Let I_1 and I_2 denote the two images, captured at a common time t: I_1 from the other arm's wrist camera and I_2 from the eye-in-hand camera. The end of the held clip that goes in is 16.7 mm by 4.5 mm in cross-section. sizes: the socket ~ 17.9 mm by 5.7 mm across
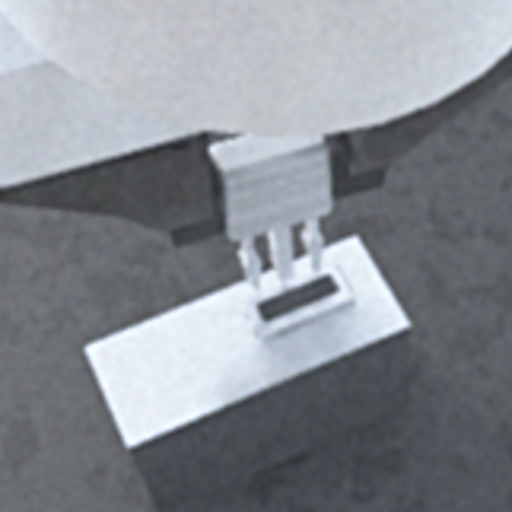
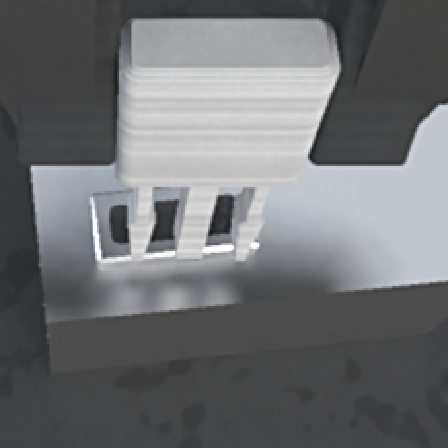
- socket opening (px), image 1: [298, 297]
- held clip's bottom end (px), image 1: [284, 272]
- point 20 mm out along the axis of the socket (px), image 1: [289, 240]
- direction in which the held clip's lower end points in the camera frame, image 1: [-0.03, 0.44, 0.90]
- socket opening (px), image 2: [174, 218]
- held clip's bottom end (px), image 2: [187, 244]
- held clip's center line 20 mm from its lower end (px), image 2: [202, 172]
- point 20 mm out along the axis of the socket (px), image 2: [189, 162]
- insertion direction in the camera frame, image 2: [0.00, 0.42, 0.91]
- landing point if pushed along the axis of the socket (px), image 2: [185, 252]
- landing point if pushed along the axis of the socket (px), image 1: [285, 282]
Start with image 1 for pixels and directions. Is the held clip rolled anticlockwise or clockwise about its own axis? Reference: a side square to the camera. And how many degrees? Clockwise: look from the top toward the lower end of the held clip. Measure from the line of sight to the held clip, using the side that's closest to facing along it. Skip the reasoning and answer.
12° anticlockwise
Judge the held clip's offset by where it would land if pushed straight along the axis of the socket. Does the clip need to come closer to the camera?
Yes.
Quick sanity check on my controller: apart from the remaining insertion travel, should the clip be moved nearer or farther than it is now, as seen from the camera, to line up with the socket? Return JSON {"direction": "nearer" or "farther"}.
{"direction": "nearer"}
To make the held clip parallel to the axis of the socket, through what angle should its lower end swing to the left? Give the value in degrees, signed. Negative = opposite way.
-1
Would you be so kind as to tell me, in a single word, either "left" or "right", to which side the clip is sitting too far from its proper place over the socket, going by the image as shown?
left
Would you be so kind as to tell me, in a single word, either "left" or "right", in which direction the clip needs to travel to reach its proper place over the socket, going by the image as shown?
right
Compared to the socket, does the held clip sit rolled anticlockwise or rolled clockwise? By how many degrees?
6° clockwise
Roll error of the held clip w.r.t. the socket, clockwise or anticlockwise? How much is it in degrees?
6° clockwise
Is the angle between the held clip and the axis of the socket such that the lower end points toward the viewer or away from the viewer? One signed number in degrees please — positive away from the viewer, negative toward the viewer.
6
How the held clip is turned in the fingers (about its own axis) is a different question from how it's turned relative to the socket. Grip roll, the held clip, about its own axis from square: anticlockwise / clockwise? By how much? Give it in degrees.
0°
